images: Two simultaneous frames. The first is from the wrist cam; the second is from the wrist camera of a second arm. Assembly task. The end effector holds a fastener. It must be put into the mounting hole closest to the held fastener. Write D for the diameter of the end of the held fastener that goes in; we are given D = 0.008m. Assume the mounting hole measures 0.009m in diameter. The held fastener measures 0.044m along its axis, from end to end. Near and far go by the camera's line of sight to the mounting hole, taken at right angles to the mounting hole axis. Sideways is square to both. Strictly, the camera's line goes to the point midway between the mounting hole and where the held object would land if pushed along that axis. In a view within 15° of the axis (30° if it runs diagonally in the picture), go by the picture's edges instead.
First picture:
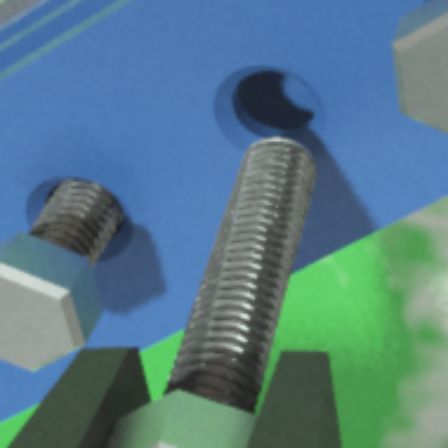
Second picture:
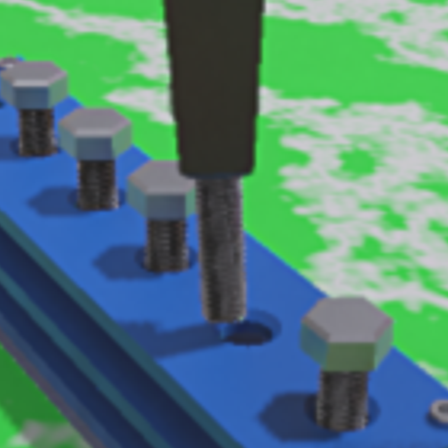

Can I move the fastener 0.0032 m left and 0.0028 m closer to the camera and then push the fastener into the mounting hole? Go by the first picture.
No. Tilt the fastener's tail end 4 degrees left, pivoting on its tip. Then make that move, and slide it straight in.
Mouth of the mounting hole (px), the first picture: [269, 114]
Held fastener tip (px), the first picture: [280, 165]
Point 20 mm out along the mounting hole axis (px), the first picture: [216, 227]
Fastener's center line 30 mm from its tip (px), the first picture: [217, 376]
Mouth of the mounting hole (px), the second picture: [247, 326]
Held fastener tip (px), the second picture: [224, 312]
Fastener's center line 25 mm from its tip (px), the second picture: [218, 185]
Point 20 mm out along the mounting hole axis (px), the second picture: [249, 224]
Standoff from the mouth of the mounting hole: 0.0038 m
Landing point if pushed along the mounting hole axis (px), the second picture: [224, 331]
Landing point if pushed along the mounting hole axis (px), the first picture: [289, 145]
